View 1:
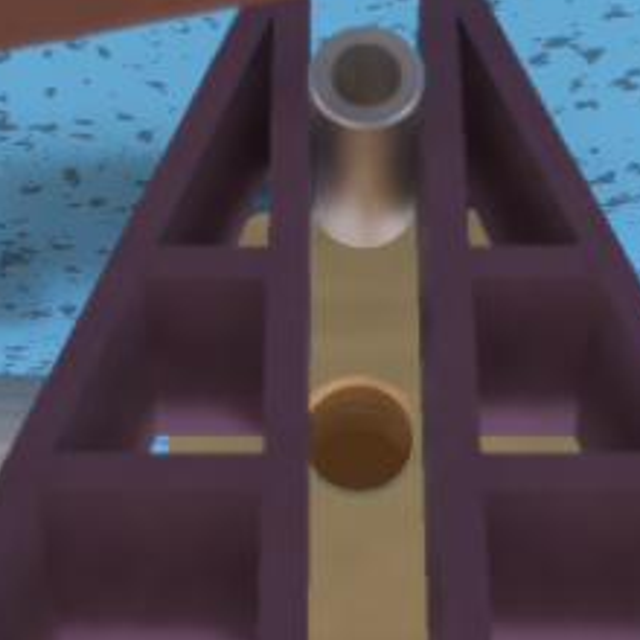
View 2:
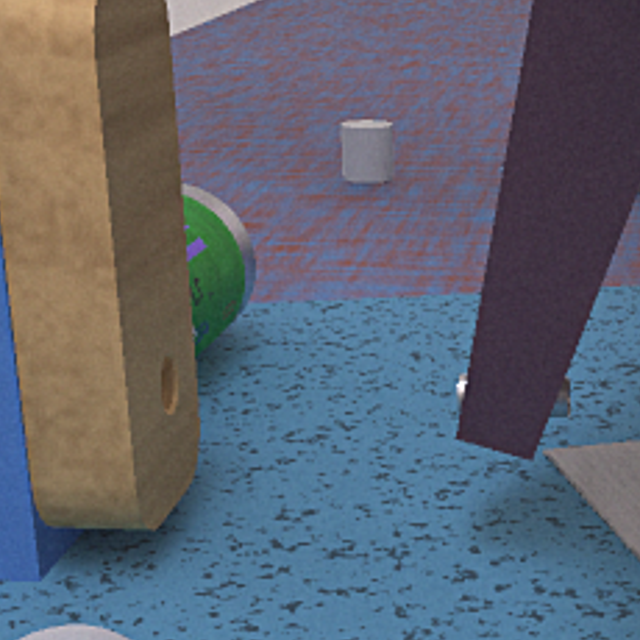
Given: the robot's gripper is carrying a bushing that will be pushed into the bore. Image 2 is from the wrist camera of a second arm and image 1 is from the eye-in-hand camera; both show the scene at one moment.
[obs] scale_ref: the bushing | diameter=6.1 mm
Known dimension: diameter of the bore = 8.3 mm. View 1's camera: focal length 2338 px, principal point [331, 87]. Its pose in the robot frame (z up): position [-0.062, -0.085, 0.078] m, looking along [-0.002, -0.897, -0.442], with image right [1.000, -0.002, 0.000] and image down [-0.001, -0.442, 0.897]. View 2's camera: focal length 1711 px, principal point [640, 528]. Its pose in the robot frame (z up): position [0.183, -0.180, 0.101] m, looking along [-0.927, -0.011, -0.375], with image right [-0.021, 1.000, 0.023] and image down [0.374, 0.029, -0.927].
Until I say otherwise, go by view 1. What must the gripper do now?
It's lined up and straight, so guide it straight in.
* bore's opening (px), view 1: [358, 435]
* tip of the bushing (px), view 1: [363, 199]
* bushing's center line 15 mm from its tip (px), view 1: [365, 85]
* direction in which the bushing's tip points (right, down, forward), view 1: [0.01, 0.44, 0.90]
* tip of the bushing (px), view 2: [460, 394]
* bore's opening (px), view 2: [170, 383]
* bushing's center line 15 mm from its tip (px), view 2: [561, 397]
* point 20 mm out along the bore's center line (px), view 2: [304, 387]
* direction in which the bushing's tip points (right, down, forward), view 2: [-1.00, -0.03, 0.01]
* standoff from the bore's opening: 43 mm
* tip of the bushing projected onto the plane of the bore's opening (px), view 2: [170, 386]
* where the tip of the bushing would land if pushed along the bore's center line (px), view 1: [358, 429]
